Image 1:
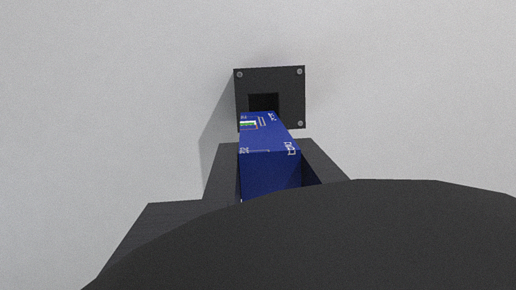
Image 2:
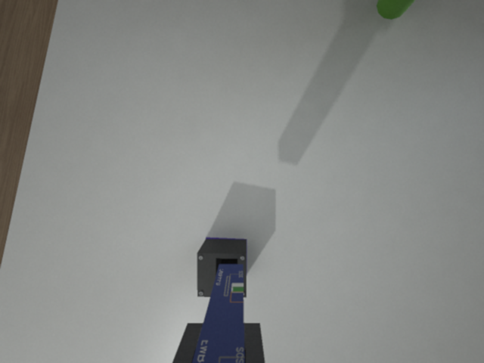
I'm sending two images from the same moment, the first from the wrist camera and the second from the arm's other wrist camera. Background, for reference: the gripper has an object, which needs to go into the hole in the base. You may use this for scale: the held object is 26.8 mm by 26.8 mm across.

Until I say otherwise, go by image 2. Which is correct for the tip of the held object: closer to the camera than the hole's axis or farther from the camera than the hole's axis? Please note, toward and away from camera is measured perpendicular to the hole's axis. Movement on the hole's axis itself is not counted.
closer
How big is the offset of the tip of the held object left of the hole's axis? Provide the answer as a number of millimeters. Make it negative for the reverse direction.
-7
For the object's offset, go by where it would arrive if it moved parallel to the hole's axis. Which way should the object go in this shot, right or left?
It should go left.
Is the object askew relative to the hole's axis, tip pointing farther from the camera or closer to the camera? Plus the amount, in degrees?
2° farther
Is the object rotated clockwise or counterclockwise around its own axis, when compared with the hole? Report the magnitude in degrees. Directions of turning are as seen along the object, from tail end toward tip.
0°
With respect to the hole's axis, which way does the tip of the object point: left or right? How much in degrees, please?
1° left
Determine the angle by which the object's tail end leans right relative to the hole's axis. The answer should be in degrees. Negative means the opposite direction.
1
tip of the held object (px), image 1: (257, 127)
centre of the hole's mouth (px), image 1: (263, 109)
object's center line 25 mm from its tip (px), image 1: (259, 135)
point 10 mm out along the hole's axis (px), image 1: (264, 110)
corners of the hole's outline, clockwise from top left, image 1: (248, 94), (278, 93), (279, 122), (249, 124)
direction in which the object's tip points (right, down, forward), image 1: [-0.05, -0.27, 0.96]
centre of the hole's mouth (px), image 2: (226, 269)
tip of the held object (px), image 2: (231, 276)
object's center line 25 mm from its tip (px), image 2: (229, 289)
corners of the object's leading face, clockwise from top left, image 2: (219, 264), (243, 264), (243, 288), (219, 288)
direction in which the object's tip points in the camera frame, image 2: [0.00, 0.00, 1.00]
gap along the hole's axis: 36 mm
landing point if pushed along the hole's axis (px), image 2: (233, 261)
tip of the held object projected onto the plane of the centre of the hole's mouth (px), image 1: (255, 121)
